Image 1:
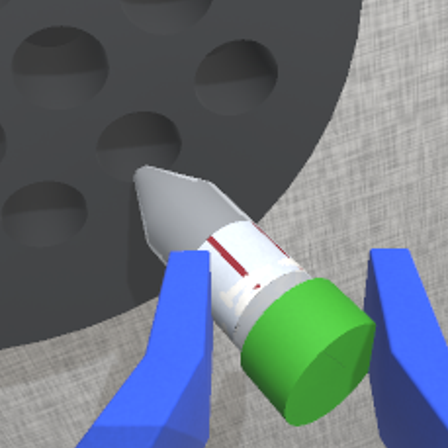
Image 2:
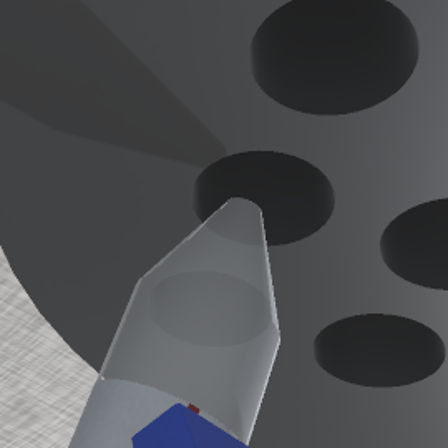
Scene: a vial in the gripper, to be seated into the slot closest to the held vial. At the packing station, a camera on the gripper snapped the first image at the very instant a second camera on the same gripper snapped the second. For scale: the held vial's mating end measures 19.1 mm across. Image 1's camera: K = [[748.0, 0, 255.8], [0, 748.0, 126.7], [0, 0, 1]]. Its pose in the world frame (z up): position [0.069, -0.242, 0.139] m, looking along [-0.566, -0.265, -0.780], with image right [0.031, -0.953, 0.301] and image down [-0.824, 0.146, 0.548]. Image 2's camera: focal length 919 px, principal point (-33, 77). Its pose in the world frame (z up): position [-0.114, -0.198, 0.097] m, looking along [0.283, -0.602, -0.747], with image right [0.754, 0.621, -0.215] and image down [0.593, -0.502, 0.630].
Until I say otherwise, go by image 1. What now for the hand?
Tilt the vial's rear end 19° left and 6° to the near side, pivoting on its leading end. Shift the vial 1.0 mm right and 4.1 mm to the near side. Then guide it straight in.
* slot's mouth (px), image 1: (139, 147)
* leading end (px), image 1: (143, 174)
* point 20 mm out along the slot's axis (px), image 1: (156, 202)
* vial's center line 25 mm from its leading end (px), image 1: (204, 239)
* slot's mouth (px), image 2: (261, 200)
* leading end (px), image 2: (244, 207)
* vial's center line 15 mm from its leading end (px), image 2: (210, 300)
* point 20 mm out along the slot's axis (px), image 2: (265, 313)
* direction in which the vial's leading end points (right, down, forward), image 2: [0.45, -0.74, 0.51]
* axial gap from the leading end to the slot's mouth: 4.7 mm
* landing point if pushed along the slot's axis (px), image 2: (244, 183)
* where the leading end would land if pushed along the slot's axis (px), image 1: (139, 162)
